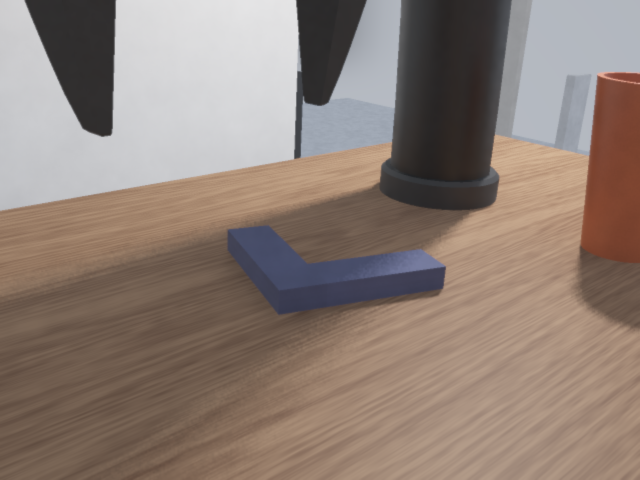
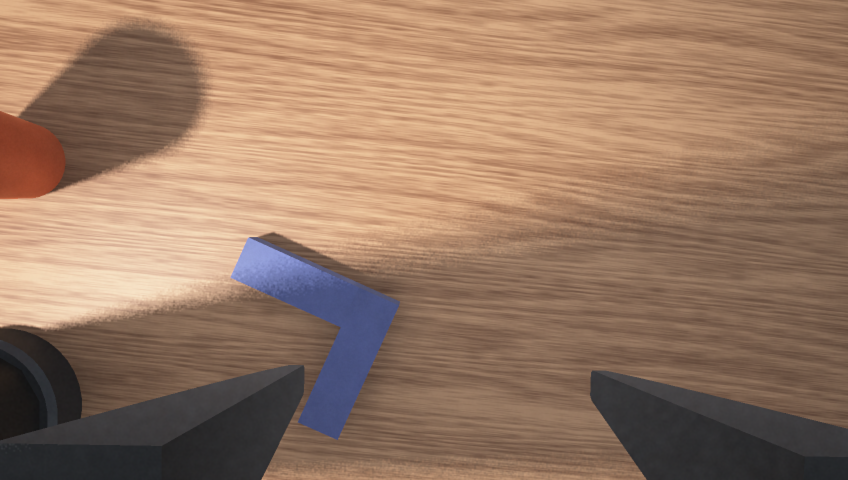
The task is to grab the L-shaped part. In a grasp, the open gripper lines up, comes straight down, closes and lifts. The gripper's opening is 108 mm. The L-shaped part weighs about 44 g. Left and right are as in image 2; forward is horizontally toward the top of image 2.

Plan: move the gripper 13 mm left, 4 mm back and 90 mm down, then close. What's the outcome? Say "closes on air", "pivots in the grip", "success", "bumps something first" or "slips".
success

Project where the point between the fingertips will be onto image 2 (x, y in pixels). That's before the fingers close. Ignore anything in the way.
(415, 333)

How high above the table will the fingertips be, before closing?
4 mm

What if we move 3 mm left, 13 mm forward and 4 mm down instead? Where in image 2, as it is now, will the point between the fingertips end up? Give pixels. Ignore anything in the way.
(438, 344)

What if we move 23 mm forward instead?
(448, 319)

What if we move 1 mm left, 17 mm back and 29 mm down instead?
(441, 396)

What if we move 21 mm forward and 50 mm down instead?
(441, 303)

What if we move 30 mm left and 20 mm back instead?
(369, 434)

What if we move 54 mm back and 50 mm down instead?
(441, 452)

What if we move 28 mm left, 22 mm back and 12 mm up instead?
(370, 455)

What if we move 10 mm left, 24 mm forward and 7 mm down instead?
(420, 315)
